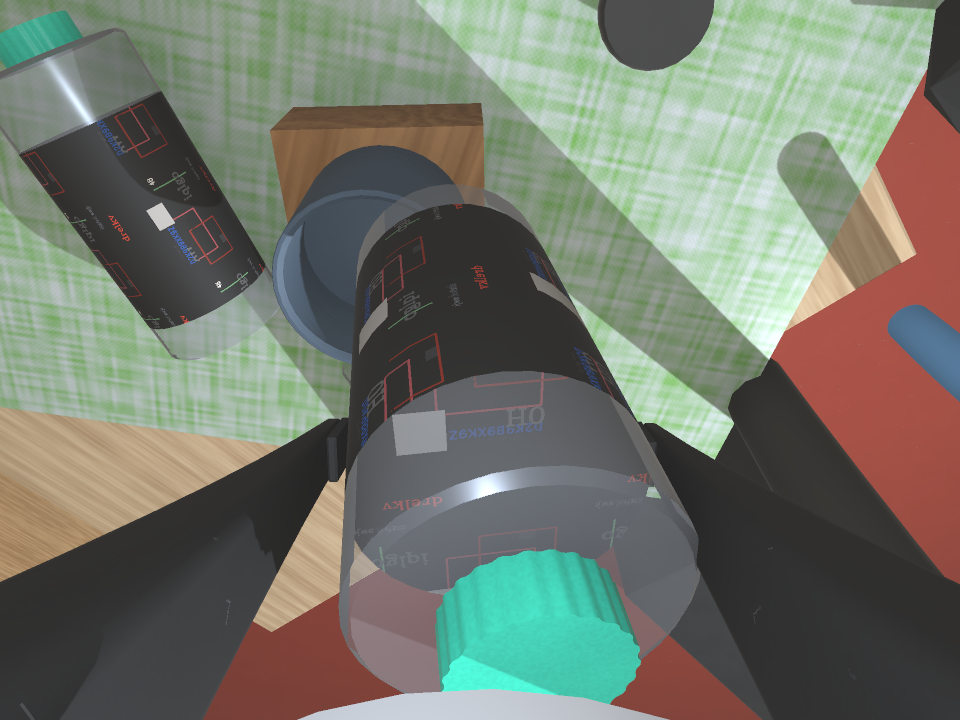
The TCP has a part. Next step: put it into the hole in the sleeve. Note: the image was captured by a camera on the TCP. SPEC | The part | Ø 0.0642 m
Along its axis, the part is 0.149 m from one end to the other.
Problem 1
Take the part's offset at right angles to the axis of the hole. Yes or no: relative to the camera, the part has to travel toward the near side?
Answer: No
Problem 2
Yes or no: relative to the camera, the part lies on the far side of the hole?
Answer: No
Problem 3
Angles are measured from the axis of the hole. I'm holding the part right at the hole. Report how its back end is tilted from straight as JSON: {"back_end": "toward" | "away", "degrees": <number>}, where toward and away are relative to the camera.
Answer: {"back_end": "toward", "degrees": 1.5}
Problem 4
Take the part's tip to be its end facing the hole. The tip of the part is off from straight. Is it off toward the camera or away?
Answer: away
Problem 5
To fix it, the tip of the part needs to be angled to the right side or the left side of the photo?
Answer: It needs to be angled to the right side.
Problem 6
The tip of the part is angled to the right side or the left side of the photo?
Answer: It is angled to the left side.
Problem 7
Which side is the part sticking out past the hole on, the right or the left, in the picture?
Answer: right
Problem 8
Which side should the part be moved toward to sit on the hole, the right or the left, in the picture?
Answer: left
